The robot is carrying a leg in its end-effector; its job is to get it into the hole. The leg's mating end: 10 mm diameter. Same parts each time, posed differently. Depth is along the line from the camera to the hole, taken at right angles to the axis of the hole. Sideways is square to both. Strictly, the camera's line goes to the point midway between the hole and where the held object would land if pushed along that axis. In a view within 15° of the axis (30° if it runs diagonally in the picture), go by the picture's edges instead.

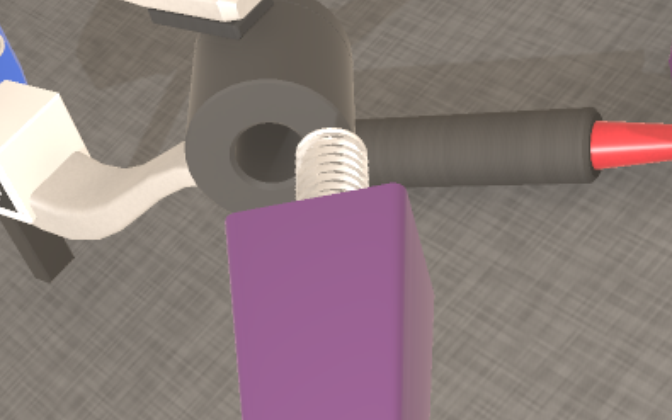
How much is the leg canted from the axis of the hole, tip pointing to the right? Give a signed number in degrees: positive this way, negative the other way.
-0.5
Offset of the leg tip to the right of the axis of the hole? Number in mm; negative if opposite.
8.5
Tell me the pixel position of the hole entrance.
[270, 156]
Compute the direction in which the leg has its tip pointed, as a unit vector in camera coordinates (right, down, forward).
[-0.03, -0.86, 0.50]
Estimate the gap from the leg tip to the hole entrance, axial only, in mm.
9.2

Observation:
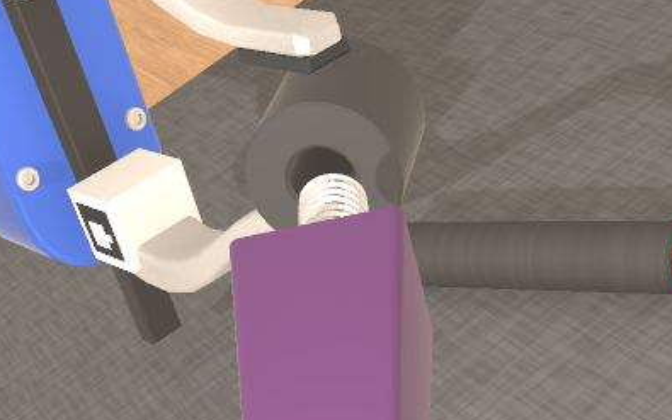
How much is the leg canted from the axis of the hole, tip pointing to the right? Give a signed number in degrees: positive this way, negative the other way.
-13.7
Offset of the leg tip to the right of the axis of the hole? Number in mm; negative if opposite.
2.5
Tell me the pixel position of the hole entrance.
[322, 181]
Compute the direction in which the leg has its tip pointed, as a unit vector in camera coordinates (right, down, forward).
[-0.03, -0.78, 0.63]
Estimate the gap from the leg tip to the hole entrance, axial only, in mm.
13.4

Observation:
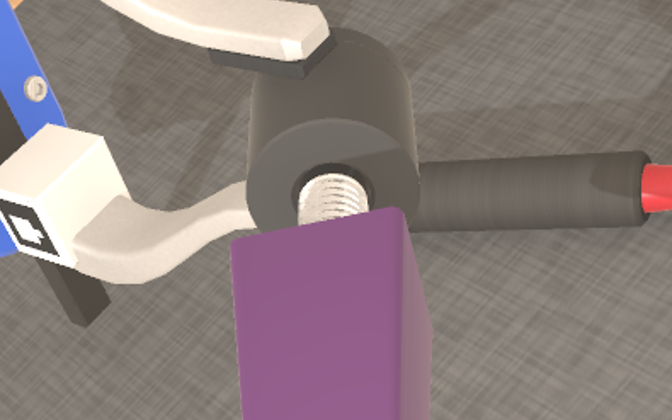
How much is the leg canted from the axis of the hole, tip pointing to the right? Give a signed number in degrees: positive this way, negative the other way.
0.0
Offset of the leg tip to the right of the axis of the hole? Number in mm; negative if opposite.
0.0
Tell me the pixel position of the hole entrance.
[333, 197]
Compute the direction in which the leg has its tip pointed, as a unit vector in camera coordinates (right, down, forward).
[-0.03, -0.78, 0.63]
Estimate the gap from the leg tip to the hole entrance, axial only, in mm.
0.9

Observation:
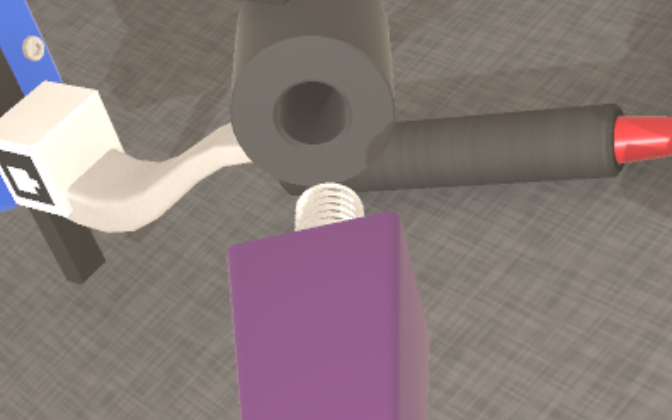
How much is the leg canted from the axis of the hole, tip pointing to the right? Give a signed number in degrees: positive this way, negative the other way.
-0.5
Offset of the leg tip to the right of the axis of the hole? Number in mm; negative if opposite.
2.3
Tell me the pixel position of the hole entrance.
[312, 116]
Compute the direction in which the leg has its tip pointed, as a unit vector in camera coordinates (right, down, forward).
[-0.03, -0.76, 0.65]
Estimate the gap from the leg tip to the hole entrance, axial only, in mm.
17.8

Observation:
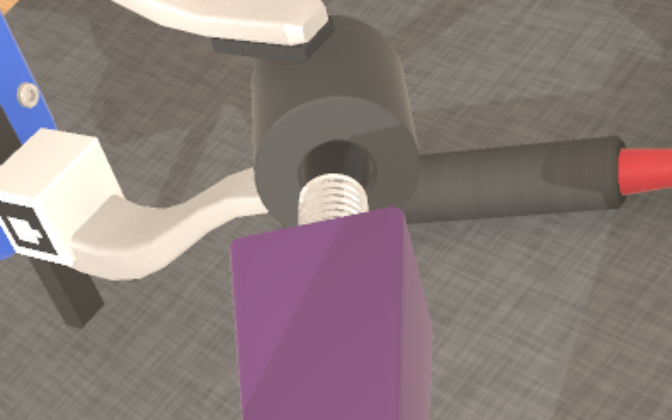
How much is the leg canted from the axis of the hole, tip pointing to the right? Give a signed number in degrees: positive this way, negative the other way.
3.0
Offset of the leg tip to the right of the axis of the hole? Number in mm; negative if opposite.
-1.0
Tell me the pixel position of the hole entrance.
[337, 174]
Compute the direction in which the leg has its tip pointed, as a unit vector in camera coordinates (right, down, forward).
[-0.03, -0.78, 0.63]
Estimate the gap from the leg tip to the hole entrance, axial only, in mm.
10.1

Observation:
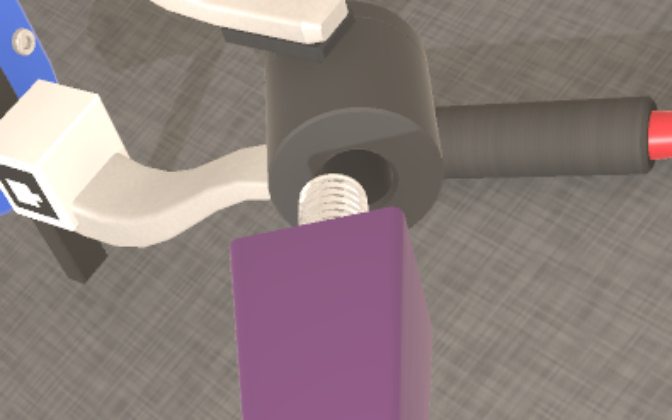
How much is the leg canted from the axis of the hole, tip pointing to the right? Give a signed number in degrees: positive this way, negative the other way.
2.1
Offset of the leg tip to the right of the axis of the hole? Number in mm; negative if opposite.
-3.4
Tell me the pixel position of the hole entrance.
[356, 182]
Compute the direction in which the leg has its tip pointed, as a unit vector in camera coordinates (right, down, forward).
[-0.03, -0.78, 0.63]
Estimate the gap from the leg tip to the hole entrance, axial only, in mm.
1.0

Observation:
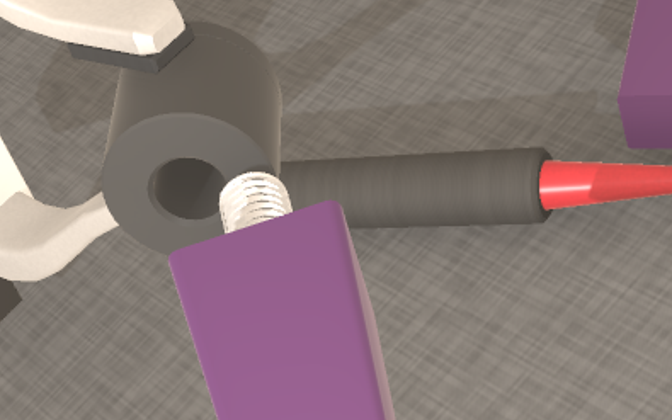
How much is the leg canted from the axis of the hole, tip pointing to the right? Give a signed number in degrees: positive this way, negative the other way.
-10.9
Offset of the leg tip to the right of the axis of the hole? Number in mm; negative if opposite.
8.8
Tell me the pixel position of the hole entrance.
[190, 192]
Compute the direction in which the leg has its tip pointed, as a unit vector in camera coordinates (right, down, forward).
[-0.21, -0.77, 0.60]
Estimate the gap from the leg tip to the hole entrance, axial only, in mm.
1.7

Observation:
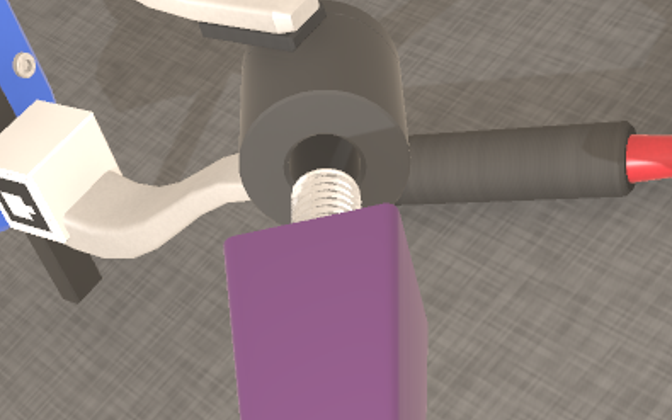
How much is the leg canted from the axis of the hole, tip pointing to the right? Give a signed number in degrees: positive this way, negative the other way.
0.0
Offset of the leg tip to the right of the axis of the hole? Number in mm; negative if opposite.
0.0
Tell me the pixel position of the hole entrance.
[325, 168]
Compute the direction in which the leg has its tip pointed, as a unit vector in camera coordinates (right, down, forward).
[-0.04, -0.79, 0.61]
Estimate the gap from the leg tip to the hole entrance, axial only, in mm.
6.5
